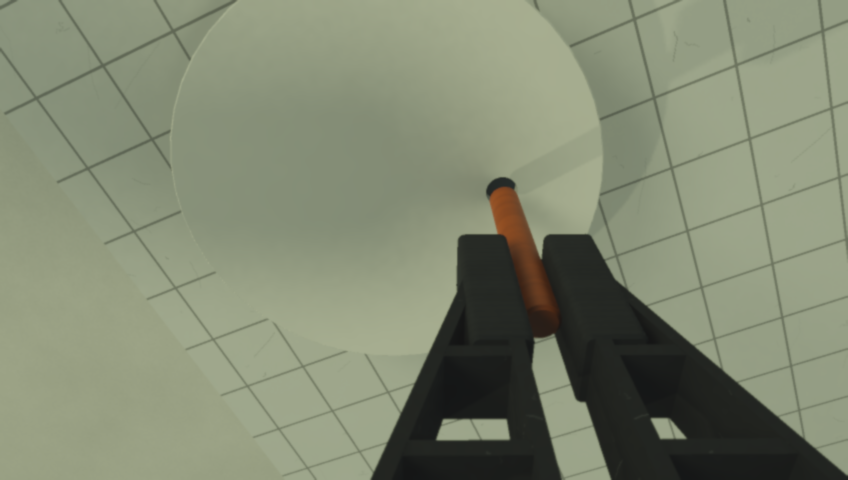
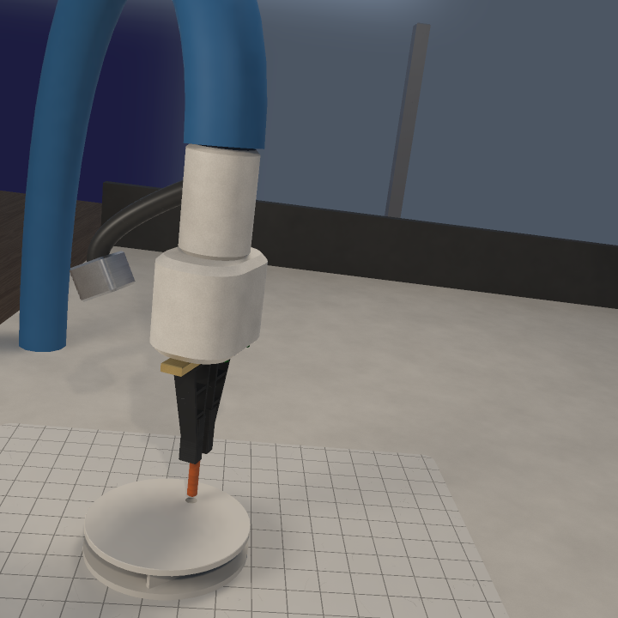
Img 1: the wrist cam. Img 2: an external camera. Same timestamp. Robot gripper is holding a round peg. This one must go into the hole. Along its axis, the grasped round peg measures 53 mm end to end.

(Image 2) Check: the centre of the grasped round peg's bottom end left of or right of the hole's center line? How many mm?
0 mm
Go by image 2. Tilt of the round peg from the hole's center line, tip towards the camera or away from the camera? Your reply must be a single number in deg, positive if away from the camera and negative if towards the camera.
0
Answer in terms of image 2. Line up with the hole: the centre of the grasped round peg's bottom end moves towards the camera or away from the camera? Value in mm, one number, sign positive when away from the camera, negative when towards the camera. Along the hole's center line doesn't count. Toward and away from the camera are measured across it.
0
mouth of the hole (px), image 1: (501, 191)
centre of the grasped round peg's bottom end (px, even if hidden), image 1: (503, 199)
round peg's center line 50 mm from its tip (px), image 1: (538, 314)
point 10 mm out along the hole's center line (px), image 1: (506, 208)
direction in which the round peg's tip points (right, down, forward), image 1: [0.00, -0.46, 0.89]
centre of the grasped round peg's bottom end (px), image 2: (191, 494)
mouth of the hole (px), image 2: (191, 500)
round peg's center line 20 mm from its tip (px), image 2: (194, 469)
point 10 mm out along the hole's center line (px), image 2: (192, 487)
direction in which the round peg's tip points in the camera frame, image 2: [-0.12, 0.95, 0.28]
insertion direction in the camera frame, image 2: [-0.12, 0.95, 0.28]
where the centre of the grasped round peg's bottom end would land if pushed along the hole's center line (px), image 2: (191, 500)
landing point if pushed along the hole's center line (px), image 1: (501, 192)
